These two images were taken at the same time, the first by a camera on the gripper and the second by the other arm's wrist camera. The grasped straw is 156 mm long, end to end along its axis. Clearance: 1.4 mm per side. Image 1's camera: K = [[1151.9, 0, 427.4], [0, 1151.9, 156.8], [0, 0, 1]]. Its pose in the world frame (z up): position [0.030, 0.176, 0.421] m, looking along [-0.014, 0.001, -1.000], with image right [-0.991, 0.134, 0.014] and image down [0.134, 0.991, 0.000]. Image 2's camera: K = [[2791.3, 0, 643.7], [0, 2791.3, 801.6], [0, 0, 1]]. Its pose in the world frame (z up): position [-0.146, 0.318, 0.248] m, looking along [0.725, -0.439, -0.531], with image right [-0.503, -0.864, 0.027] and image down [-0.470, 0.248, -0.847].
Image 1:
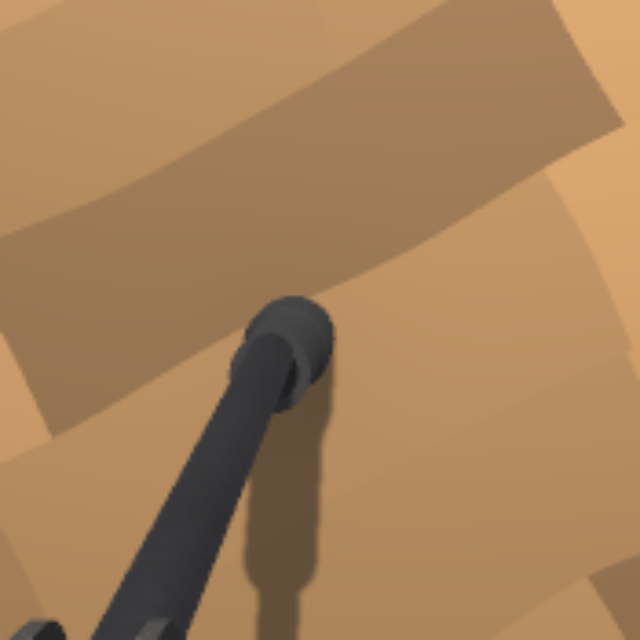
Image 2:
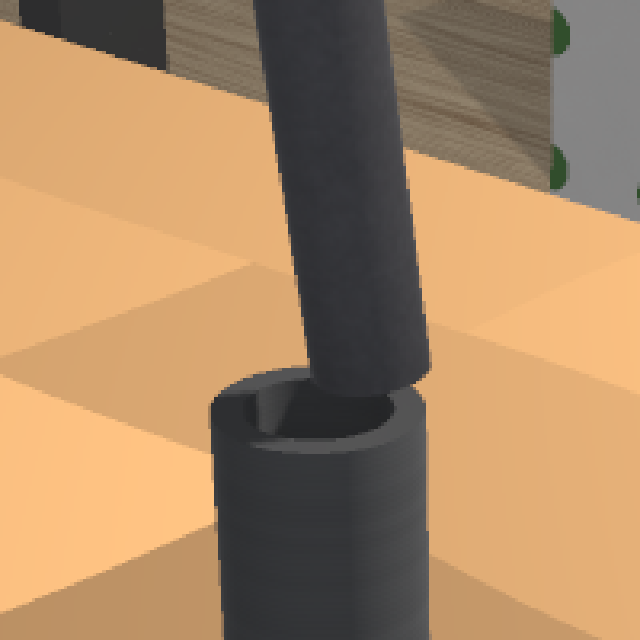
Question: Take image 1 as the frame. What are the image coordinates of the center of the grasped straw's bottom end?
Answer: (270,355)
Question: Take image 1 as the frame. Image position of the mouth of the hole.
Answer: (269,373)
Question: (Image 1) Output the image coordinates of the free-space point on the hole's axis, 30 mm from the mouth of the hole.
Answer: (252,399)
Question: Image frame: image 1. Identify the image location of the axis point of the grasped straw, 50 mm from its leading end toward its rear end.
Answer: (237,426)
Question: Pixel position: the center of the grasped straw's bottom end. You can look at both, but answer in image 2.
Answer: (371,369)
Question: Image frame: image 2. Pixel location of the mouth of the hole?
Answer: (318,408)
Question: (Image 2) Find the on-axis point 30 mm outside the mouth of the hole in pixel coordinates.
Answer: (305,84)
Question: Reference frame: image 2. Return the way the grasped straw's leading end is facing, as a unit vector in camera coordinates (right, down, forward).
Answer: [0.08, 0.83, 0.56]
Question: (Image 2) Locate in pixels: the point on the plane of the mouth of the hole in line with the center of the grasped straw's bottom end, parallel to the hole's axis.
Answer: (372,403)
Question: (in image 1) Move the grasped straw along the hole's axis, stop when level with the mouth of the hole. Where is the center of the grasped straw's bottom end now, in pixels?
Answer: (272,353)
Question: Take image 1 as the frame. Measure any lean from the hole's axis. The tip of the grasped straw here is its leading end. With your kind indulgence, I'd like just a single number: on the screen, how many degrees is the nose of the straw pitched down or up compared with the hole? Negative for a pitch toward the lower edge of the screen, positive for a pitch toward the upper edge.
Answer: +6.2°
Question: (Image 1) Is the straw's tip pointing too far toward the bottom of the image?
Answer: No
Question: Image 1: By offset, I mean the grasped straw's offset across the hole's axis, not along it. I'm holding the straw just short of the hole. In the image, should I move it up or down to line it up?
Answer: down
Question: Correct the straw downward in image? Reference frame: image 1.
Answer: Yes
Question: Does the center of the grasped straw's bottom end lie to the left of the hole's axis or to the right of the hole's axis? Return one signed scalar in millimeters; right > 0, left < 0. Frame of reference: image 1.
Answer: 0.5
